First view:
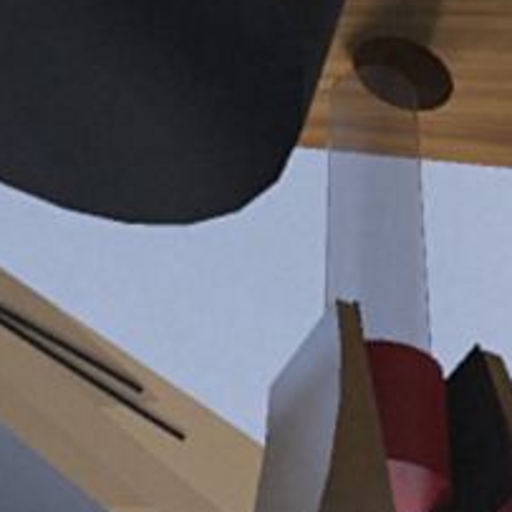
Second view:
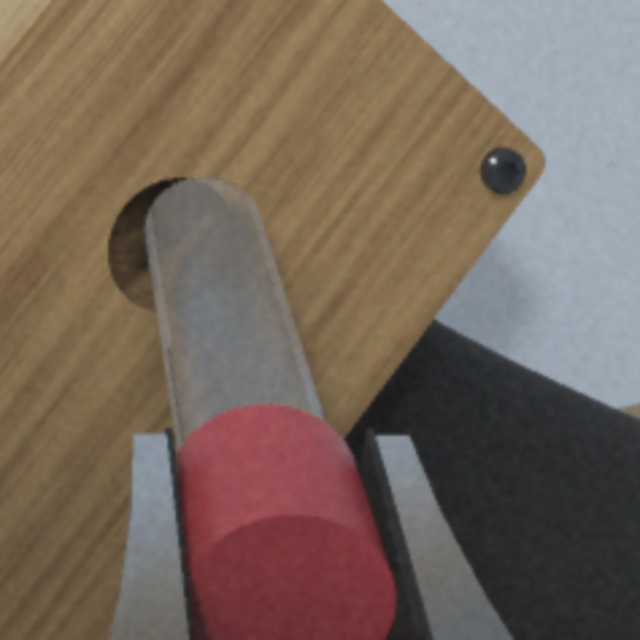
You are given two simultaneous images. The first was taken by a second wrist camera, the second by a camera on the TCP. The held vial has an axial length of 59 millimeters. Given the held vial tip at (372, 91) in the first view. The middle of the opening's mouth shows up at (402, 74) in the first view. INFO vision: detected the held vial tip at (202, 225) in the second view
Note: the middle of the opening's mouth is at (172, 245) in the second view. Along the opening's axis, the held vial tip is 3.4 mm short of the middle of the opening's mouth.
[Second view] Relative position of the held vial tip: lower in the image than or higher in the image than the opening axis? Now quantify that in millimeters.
3 mm higher
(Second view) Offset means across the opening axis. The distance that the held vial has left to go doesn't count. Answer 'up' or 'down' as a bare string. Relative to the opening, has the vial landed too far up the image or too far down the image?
up
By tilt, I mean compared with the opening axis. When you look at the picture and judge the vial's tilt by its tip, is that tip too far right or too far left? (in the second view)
The tip is too far right.
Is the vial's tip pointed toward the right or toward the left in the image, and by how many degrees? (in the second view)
Toward the right, 16.7°
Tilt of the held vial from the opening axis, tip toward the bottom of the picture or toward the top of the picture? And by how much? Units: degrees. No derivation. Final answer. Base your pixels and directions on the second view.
9.5 degrees up
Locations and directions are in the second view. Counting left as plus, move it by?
2 mm
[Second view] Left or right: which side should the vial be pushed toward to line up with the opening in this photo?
left
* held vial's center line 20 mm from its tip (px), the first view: (374, 199)
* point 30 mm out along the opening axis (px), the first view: (335, 228)
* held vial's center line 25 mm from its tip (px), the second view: (231, 350)
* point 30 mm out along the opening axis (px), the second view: (291, 347)
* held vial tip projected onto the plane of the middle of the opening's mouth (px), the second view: (190, 216)
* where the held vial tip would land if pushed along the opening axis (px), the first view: (380, 75)
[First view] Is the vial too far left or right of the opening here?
left
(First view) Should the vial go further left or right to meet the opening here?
right
